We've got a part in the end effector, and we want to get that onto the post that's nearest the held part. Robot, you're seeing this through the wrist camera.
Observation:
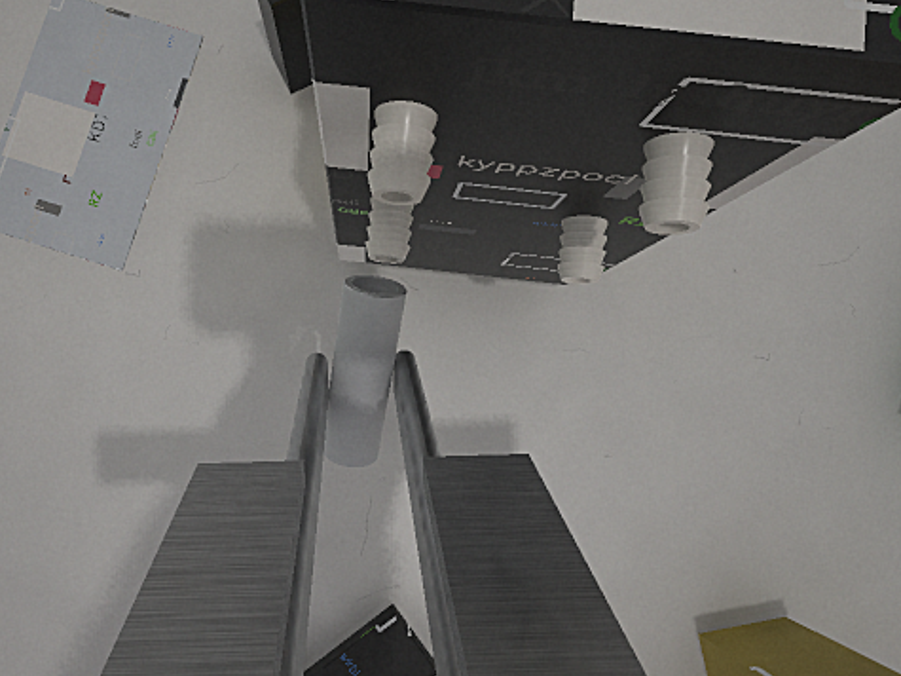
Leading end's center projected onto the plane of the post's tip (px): [378, 257]
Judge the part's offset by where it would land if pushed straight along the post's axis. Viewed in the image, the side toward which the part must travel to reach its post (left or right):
Right
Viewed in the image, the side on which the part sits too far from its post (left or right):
Left
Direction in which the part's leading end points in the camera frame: [0.13, -0.90, -0.41]
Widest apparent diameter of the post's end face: 35 px
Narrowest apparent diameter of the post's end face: 8 px
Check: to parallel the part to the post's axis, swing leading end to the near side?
No
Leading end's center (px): [375, 285]
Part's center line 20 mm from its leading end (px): [362, 370]
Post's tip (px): [386, 259]
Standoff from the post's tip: 6 mm
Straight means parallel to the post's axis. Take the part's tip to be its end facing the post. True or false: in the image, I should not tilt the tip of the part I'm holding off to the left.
False
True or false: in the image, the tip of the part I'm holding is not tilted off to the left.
True
